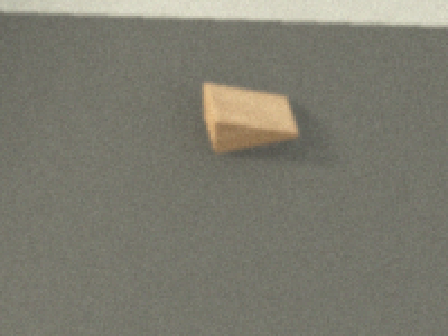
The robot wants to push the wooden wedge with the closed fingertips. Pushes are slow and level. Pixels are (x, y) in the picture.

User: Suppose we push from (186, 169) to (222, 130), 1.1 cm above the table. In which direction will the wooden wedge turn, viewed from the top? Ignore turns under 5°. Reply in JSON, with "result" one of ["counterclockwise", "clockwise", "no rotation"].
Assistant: {"result": "no rotation"}
